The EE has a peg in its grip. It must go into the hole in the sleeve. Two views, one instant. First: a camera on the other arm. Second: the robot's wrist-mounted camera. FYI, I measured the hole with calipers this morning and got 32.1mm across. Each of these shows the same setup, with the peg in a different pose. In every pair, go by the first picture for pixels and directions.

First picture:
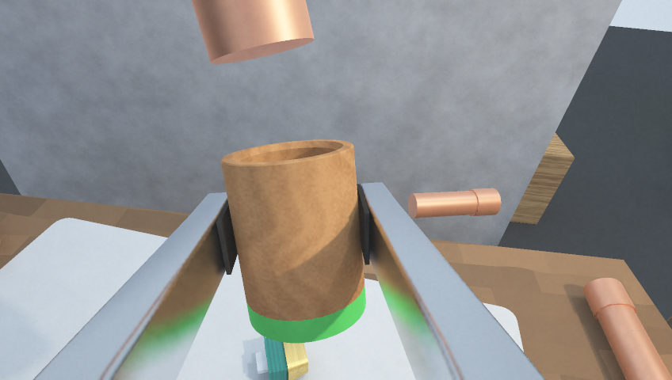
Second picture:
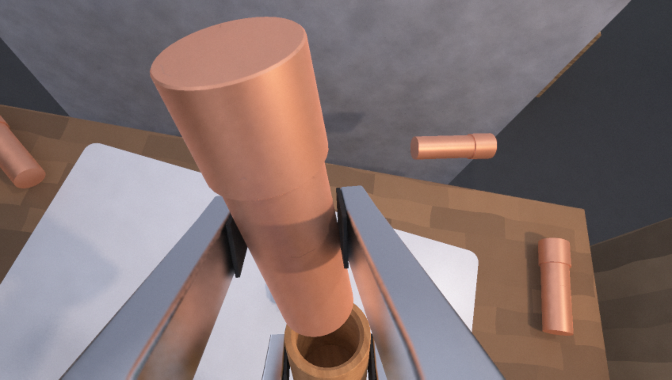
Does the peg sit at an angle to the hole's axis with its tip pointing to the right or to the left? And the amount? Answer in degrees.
Right, 7 degrees
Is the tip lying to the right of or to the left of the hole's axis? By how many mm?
Left, 3.6 mm
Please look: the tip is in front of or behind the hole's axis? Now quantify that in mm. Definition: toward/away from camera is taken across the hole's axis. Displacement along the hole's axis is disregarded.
In front, 0.1 mm
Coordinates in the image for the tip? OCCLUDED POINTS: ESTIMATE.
[263, 51]

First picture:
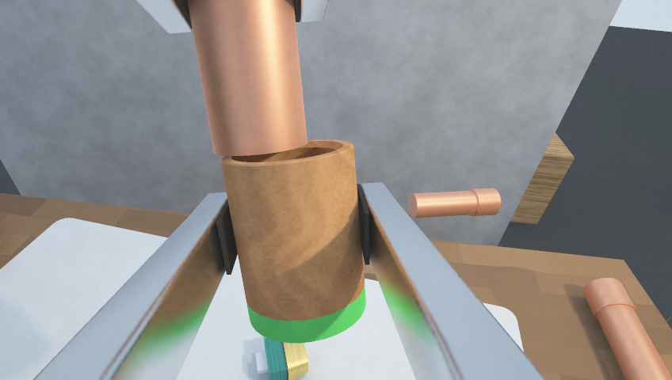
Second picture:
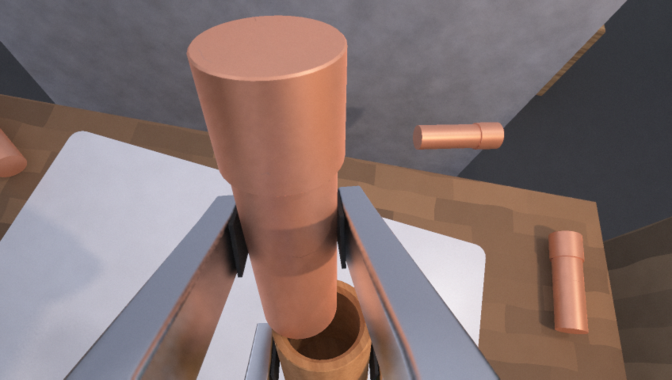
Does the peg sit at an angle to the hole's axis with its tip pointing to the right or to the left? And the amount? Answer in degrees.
Left, 1 degree
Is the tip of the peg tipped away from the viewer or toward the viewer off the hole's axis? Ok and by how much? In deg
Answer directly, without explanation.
Away, 1 degree
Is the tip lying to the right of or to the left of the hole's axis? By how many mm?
Left, 8.5 mm
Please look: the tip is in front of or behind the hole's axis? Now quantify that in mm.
Behind, 8.4 mm
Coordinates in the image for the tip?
[261, 146]

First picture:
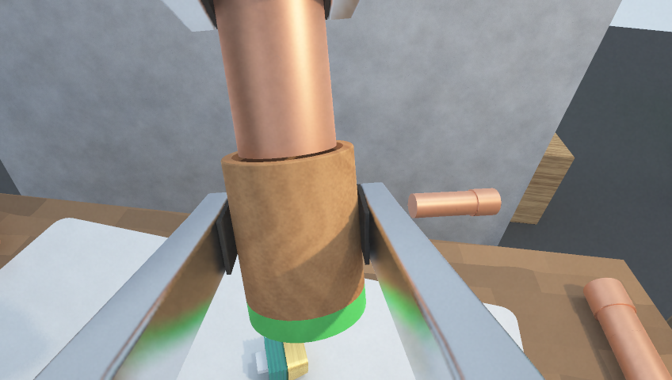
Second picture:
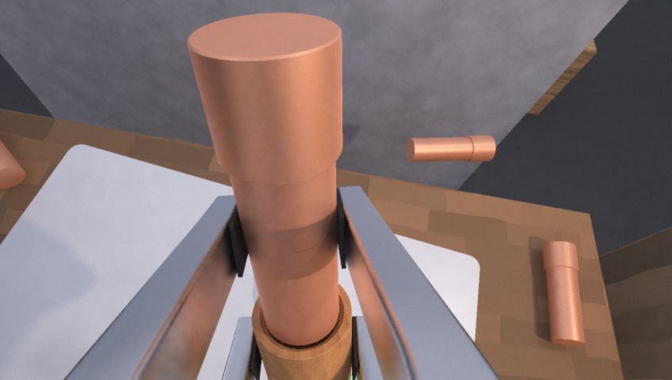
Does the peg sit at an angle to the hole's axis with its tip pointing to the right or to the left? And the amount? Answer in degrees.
0 degrees
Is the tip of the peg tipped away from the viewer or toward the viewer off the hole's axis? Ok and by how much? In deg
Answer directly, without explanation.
Toward, 1 degree
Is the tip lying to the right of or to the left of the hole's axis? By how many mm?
0.0 mm
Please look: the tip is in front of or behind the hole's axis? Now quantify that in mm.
Behind, 0.1 mm
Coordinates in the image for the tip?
[287, 149]

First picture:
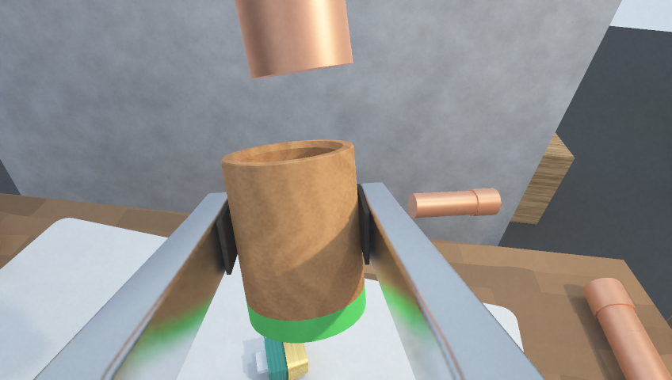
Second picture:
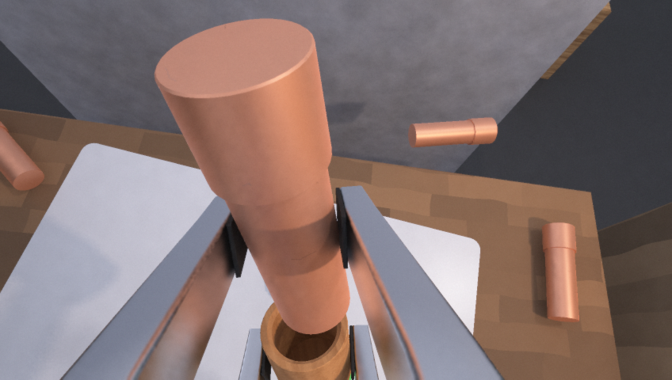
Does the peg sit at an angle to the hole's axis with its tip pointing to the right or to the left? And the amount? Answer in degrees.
Right, 3 degrees
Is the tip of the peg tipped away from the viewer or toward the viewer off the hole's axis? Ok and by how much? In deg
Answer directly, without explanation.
Away, 1 degree
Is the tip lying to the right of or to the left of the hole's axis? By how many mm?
Right, 7.5 mm
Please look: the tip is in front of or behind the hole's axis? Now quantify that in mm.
Behind, 0.2 mm
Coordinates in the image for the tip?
[302, 71]

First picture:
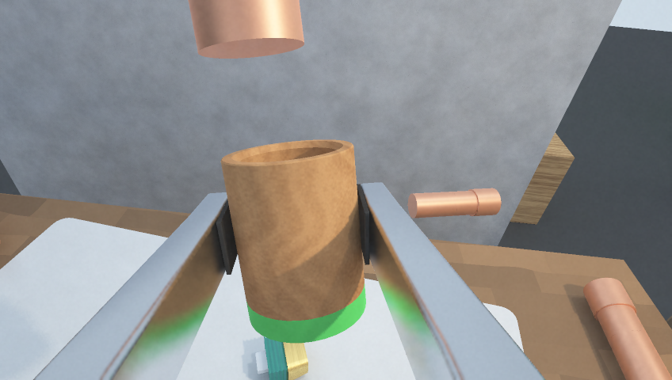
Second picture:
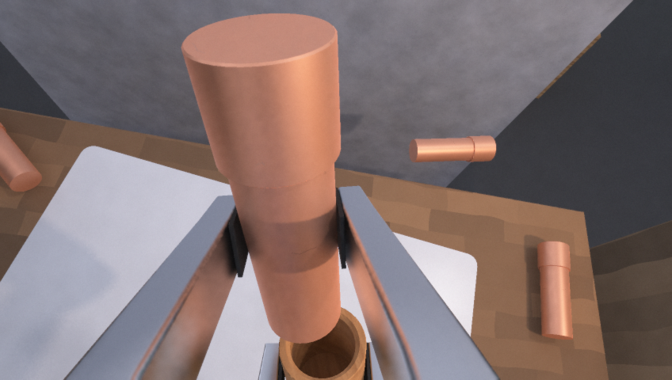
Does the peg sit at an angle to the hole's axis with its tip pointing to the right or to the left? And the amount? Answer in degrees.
Right, 1 degree
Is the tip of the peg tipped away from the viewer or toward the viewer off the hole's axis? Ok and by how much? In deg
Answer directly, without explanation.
Toward, 3 degrees
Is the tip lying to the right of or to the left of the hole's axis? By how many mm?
Left, 6.6 mm
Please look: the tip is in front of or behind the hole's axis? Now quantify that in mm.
Behind, 1.5 mm
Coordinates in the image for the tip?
[252, 49]

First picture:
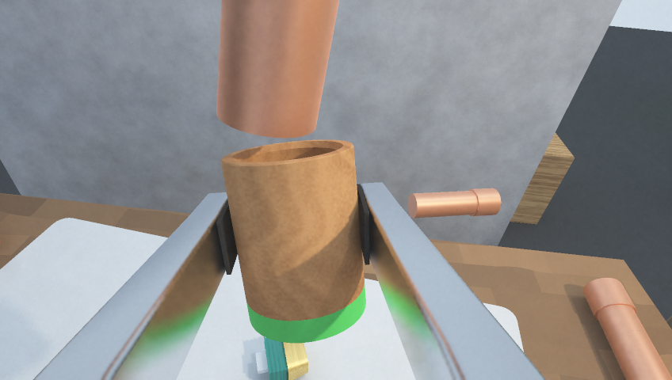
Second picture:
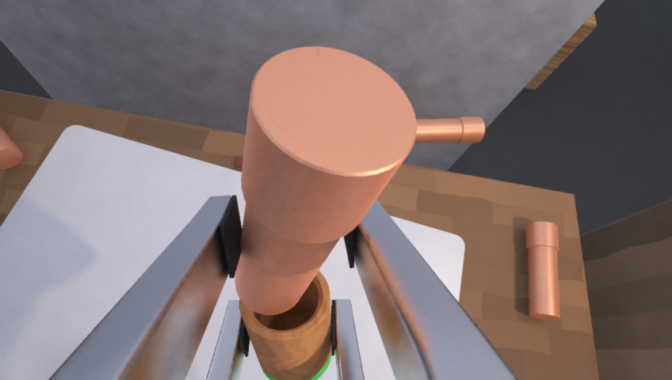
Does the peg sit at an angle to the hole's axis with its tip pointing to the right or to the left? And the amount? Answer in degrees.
Left, 14 degrees
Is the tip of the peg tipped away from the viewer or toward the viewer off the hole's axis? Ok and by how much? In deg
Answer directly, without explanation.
Away, 16 degrees
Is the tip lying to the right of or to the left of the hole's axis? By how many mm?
Left, 5.1 mm
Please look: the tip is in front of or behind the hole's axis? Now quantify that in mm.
Behind, 2.8 mm
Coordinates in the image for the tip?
[267, 118]
